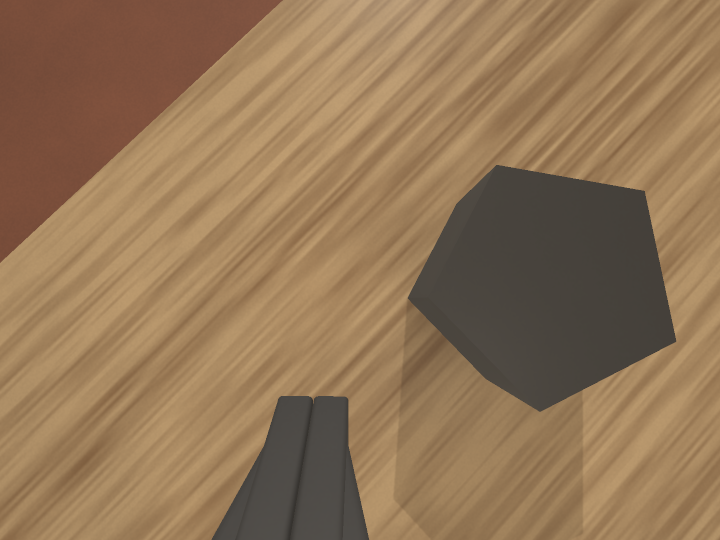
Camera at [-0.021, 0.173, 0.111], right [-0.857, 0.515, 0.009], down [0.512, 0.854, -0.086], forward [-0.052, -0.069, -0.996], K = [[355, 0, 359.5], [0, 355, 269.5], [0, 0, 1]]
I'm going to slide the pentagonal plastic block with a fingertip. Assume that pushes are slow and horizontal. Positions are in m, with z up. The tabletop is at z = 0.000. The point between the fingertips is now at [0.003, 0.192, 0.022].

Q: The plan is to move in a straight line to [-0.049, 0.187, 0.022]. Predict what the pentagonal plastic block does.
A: It slides, and turns clockwise by about 15° (seen from above).

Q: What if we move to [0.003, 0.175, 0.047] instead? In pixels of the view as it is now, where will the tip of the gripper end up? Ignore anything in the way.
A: [247, 382]

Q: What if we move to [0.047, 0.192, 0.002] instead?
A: [192, 477]
